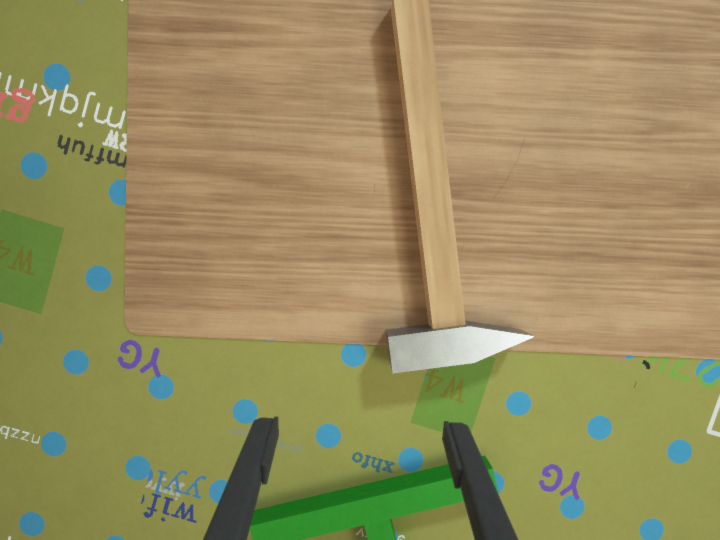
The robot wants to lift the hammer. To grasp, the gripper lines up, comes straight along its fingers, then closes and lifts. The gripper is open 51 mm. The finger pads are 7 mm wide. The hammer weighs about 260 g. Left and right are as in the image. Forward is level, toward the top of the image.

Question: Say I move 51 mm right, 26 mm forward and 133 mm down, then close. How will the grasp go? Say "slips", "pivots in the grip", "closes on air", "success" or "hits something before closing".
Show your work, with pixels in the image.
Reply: Open fingertips: (400, 293) and (486, 295)
Their height above the table: 6 mm
Way in: clear.
The fingers overlap it by 11 mm from their tips.
Width at the pads: 20 mm
Once gripped, the pads press on it about 10° from head-on.
Weight: about 260 g
Center of mass: (442, 320)
The pads can hold that.
Answer: success

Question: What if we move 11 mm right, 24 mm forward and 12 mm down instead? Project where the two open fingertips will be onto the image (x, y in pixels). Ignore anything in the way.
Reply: (316, 341) and (469, 345)

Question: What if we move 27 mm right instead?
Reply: (366, 425) and (529, 429)
